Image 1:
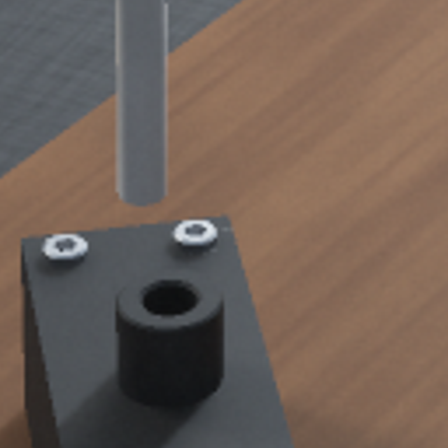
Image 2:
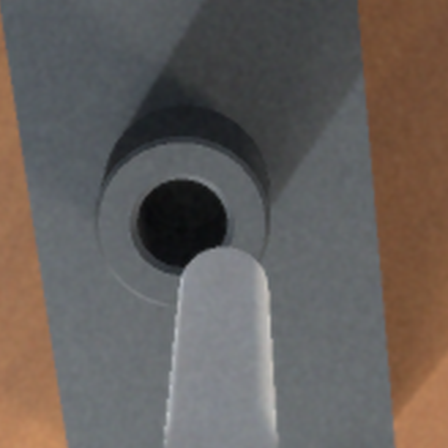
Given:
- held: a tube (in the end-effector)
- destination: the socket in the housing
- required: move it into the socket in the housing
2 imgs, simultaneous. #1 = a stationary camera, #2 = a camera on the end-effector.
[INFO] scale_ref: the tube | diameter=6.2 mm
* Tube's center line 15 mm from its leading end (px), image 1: [141, 91]
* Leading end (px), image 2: [223, 289]
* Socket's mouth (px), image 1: [169, 297]
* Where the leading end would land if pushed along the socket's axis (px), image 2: [225, 229]
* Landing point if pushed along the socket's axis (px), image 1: [143, 297]
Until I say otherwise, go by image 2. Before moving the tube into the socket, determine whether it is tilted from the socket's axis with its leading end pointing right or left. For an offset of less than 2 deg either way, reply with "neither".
neither
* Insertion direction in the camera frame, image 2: [0.00, -0.36, 0.93]
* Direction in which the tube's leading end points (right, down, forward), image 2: [0.00, -0.36, 0.93]
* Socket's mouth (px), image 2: [182, 225]
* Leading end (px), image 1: [142, 192]
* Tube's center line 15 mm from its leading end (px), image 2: [222, 360]
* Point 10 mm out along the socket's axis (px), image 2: [178, 260]
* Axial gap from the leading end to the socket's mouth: 16.0 mm
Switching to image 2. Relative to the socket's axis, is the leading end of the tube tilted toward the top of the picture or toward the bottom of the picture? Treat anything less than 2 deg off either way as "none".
none
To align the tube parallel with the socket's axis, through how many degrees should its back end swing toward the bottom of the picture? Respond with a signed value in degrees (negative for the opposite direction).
0
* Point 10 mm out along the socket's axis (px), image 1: [169, 232]
